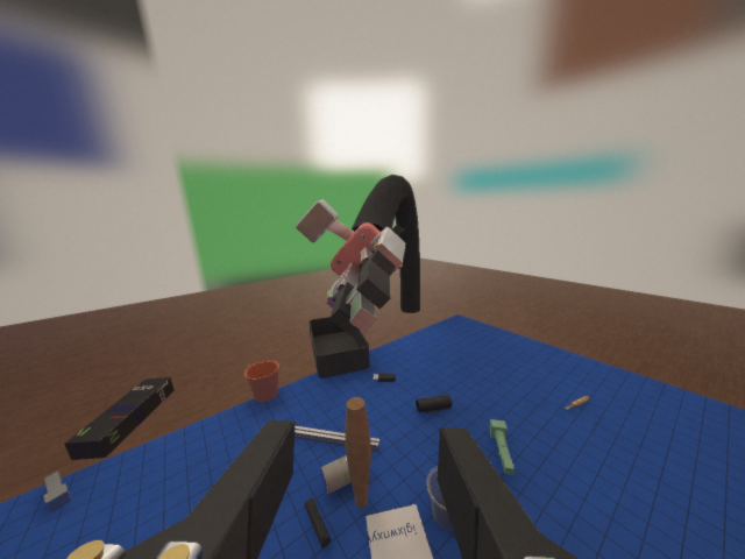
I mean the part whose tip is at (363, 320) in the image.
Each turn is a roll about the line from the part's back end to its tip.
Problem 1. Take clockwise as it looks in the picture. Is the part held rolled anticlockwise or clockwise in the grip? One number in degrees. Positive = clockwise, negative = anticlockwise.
-5

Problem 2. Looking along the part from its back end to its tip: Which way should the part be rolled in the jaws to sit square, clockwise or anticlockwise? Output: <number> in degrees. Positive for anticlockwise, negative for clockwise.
5
